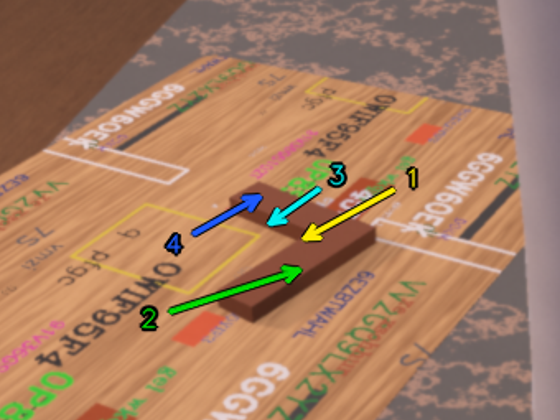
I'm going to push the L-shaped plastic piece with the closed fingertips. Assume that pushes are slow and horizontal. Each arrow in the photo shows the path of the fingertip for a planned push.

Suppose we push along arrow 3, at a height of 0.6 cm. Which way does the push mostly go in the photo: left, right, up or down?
left

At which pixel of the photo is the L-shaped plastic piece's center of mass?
(293, 243)

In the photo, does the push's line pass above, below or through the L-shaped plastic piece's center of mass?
Above it

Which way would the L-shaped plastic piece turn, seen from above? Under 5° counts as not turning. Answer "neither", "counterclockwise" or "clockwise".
counterclockwise
